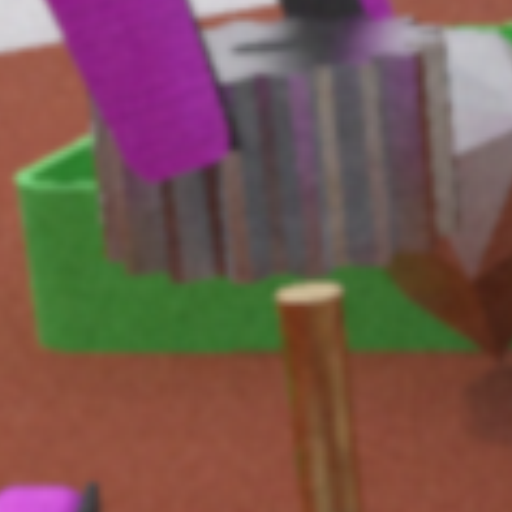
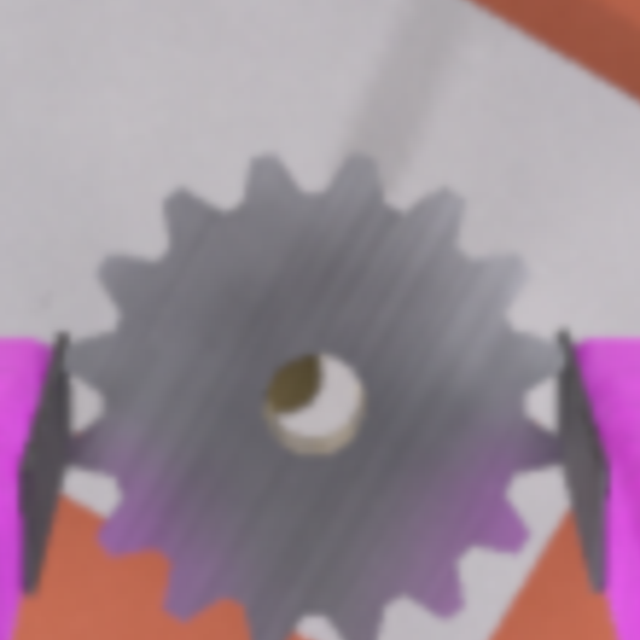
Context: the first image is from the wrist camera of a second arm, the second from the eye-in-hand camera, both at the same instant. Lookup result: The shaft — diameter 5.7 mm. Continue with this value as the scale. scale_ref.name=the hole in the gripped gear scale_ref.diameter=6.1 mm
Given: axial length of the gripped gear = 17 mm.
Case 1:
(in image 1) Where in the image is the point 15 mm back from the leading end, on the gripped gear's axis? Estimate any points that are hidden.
(267,66)
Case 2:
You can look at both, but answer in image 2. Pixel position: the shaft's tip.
(282,374)
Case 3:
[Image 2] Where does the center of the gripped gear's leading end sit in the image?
(313,391)
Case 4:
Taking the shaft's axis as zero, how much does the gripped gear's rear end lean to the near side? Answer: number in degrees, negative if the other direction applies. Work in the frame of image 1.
0.4
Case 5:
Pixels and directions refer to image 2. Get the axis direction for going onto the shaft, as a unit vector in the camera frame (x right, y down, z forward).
[-0.01, -0.05, 1.00]
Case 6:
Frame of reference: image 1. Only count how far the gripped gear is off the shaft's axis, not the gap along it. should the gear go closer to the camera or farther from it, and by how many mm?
farther from the camera, 1.6 mm
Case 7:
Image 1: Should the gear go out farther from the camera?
Yes
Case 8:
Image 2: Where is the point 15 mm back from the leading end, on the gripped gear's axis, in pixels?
(313,403)
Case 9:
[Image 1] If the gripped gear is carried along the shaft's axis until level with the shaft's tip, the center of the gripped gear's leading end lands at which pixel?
(290,298)
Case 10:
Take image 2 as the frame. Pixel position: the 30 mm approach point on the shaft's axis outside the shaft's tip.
(277,403)
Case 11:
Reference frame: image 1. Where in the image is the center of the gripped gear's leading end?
(284,238)
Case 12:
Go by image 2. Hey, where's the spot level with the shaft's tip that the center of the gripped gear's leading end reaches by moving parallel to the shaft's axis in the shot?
(313,386)
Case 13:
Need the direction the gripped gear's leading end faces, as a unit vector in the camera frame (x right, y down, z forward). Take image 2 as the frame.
[-0.01, -0.03, 1.00]
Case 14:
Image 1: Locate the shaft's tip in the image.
(308,292)
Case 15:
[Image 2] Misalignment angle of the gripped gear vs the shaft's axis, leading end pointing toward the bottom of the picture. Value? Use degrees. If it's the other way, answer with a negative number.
0.7
